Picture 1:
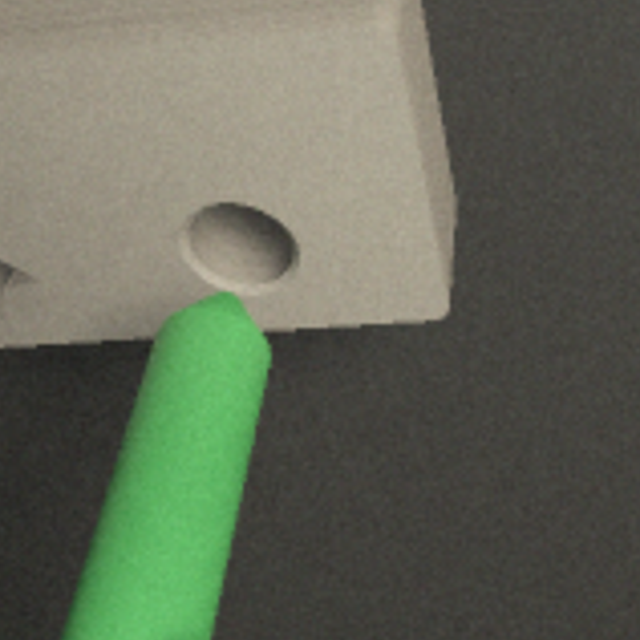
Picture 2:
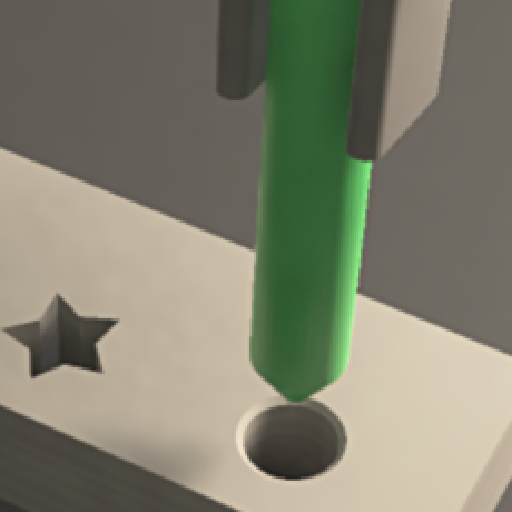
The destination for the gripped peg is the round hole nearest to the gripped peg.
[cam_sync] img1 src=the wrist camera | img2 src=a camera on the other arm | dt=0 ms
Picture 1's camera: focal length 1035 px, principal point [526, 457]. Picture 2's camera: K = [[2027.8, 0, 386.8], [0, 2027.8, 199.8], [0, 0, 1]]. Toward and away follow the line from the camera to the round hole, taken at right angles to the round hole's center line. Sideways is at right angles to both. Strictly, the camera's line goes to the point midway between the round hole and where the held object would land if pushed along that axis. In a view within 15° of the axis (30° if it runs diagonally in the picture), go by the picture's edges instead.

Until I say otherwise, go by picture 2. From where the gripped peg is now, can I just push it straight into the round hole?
Yes. It's lined up and straight, so slide it straight in.
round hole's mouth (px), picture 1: [240, 250]
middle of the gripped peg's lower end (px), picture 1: [226, 301]
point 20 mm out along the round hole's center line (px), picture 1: [215, 347]
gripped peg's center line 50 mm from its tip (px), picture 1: [145, 609]
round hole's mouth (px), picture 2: [291, 437]
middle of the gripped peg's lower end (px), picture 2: [295, 392]
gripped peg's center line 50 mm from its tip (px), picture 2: [315, 159]
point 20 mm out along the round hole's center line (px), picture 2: [299, 354]
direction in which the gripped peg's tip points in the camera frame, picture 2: [-0.09, 0.71, 0.70]
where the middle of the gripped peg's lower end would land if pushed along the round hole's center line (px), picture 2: [291, 437]
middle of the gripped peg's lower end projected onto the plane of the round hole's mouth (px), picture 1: [239, 250]
